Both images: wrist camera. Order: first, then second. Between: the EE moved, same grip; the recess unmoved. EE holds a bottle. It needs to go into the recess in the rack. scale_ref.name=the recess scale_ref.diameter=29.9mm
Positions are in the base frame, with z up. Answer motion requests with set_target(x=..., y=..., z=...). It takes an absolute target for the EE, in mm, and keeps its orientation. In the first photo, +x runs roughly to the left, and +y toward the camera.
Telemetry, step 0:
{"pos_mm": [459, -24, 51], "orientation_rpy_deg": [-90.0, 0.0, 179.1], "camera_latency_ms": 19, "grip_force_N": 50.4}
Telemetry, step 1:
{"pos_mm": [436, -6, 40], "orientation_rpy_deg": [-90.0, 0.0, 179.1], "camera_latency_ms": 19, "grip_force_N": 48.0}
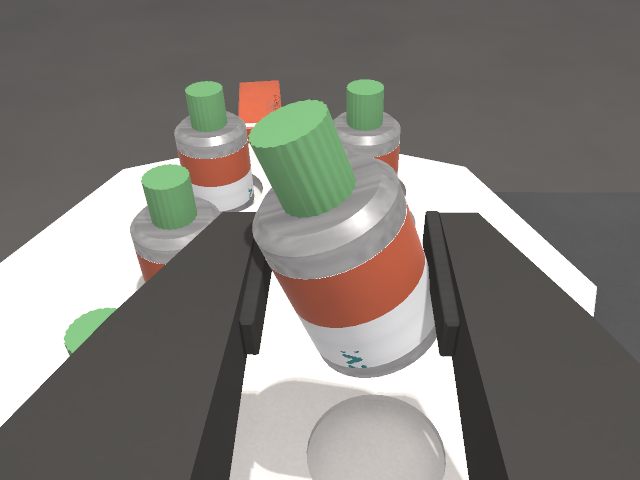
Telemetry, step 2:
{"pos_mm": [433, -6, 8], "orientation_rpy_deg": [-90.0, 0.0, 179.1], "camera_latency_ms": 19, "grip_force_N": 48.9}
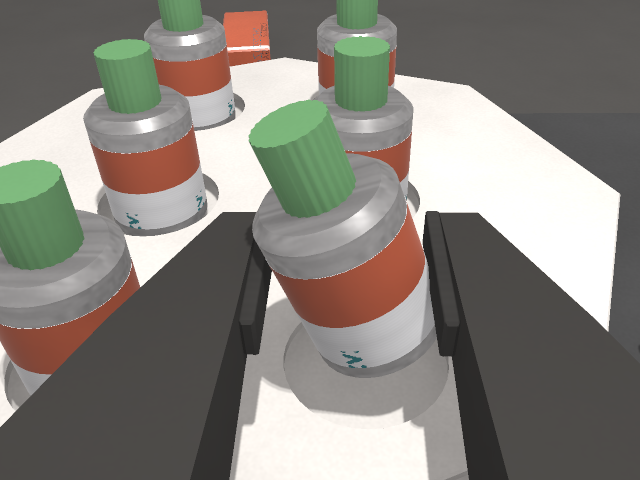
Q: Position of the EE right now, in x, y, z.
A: [433, -6, 8]
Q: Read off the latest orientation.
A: [-90.0, 0.0, 179.1]
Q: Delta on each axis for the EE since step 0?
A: [-26, 18, -43]
